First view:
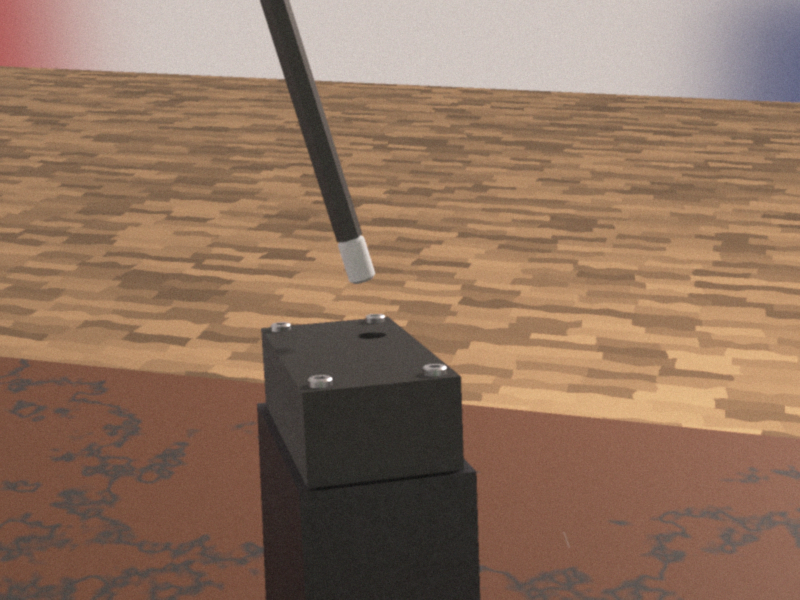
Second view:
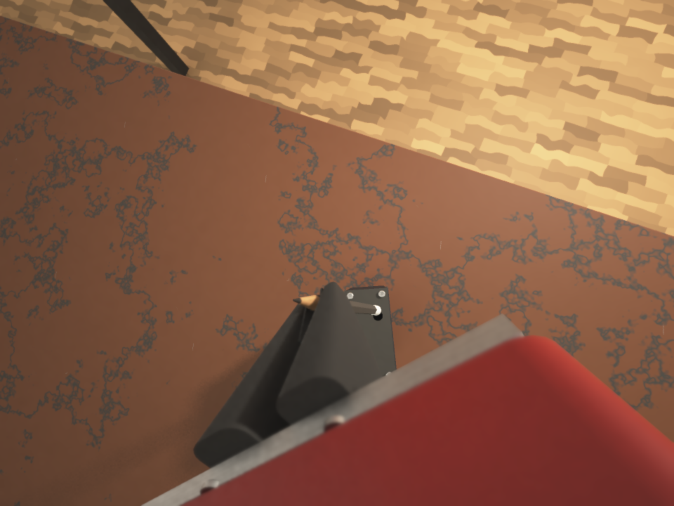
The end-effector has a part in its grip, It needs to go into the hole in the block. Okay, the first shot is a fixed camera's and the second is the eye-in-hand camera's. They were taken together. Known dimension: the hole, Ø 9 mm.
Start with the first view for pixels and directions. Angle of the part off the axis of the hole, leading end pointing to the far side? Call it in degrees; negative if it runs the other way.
4

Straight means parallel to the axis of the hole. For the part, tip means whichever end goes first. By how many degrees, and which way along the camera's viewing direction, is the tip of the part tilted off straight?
4° away from the camera

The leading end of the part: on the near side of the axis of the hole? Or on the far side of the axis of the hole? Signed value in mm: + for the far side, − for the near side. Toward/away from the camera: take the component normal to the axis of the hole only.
3.8

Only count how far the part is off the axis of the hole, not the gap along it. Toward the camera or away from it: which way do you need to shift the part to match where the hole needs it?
Toward

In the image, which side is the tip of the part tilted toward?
Right

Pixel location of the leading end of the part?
(363, 280)

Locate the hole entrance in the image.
(371, 335)

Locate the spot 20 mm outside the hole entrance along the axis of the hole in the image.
(368, 269)

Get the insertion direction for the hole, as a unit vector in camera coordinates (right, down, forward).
[0.04, 0.98, 0.19]

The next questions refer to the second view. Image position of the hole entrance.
(377, 315)

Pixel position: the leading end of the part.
(376, 310)

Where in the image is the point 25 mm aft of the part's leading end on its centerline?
(368, 309)

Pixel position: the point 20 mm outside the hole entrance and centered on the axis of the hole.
(378, 314)

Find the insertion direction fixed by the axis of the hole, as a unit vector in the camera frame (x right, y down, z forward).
[0.14, 0.27, 0.95]

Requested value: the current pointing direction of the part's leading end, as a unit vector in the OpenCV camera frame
[0.39, 0.23, 0.89]

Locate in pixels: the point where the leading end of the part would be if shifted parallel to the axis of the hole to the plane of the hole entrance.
(376, 311)

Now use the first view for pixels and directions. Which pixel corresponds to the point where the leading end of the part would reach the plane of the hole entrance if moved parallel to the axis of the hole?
(365, 333)

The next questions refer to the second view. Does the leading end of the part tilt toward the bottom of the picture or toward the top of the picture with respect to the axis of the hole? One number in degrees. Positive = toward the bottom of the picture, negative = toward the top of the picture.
-1

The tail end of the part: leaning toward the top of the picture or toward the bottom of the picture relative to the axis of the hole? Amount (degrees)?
down, 1°
